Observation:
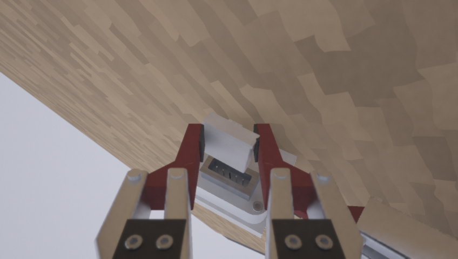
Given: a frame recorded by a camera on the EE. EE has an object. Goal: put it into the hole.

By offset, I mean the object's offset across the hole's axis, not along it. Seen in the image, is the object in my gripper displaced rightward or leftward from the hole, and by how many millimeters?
Leftward, 1.0 mm
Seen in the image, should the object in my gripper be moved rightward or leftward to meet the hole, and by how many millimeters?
Rightward, 1.0 mm
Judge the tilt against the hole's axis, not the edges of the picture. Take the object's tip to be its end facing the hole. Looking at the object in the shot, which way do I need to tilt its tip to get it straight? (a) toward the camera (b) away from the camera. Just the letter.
b
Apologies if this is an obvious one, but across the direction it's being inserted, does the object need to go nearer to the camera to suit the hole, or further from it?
nearer
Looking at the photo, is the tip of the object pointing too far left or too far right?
It's pointing too far left.
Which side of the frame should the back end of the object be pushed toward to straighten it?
Left
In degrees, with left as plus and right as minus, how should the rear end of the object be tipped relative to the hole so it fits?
+9°
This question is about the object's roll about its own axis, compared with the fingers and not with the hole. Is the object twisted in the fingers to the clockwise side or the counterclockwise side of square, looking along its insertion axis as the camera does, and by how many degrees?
the clockwise side, 30 degrees
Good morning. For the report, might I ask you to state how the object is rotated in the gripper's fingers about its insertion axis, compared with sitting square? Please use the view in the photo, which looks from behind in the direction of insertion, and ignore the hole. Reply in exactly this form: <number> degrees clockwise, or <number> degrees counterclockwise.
30 degrees clockwise
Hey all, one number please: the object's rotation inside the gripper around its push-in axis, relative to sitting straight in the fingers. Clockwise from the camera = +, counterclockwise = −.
30°
